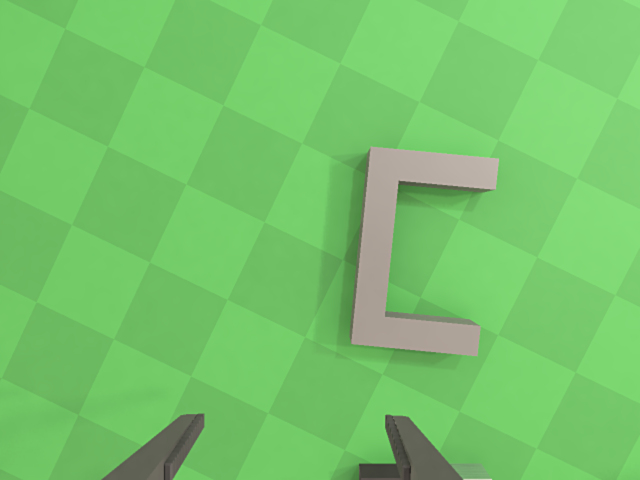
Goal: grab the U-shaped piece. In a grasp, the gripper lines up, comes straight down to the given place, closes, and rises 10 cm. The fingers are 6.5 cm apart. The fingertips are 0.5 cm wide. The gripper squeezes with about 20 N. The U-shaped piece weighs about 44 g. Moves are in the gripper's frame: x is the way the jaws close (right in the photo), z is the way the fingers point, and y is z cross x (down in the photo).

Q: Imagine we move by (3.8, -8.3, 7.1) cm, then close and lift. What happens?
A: It's held firmly, and lifts cleanly.
